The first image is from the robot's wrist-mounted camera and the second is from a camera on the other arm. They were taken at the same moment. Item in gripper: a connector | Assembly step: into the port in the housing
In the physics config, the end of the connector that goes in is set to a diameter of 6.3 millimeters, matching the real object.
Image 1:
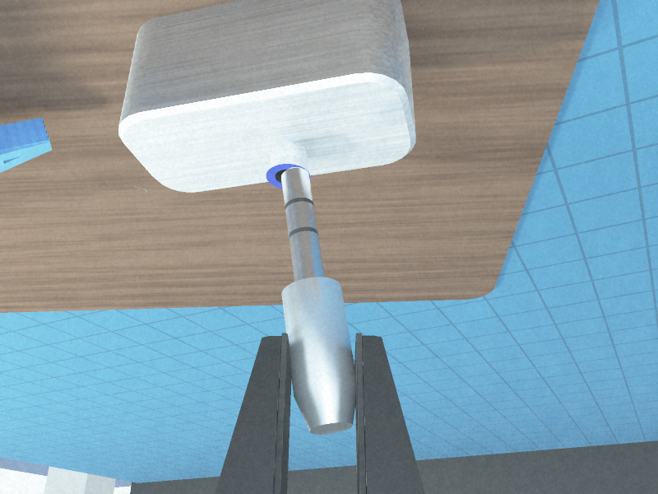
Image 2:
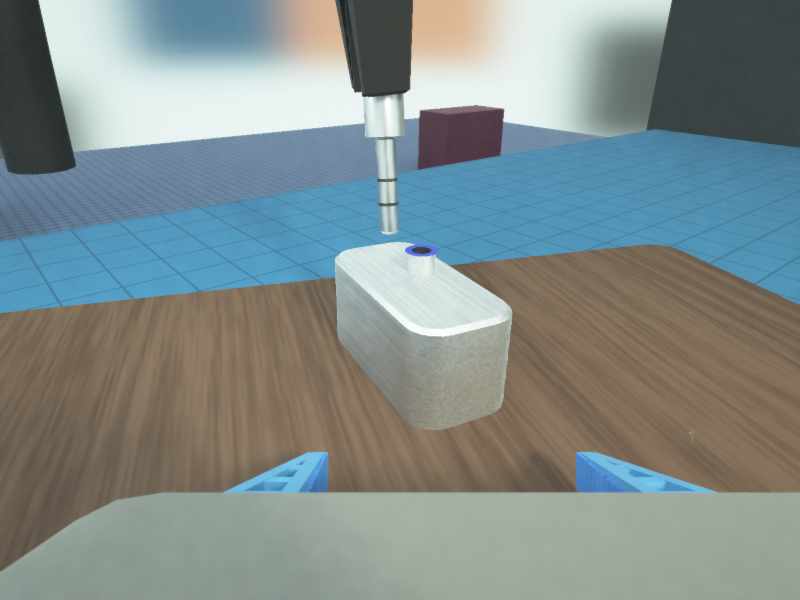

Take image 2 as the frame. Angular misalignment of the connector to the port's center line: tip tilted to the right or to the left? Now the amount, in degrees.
Right, 3 degrees

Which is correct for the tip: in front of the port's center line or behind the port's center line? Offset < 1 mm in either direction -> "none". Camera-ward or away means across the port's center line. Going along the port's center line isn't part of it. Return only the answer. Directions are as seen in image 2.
none

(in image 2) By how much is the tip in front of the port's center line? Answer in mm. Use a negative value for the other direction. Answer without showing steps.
0.3

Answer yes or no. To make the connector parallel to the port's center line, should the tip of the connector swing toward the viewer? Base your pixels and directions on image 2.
No

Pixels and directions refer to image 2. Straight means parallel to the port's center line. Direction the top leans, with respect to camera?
Away from the camera.
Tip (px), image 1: [294, 172]
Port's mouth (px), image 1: [288, 176]
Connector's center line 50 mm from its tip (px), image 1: [325, 385]
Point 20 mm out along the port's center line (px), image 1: [285, 248]
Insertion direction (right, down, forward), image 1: [0.00, -0.88, 0.47]
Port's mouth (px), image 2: [421, 250]
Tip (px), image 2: [389, 233]
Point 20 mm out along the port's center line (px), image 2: [423, 190]
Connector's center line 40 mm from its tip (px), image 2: [383, 101]
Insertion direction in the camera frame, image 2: [-0.01, 0.90, 0.43]
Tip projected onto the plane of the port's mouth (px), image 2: [389, 250]
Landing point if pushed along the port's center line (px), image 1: [295, 151]

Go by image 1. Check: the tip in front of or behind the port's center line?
In front

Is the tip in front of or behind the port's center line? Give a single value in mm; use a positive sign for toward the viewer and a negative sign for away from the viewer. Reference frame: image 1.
10.4
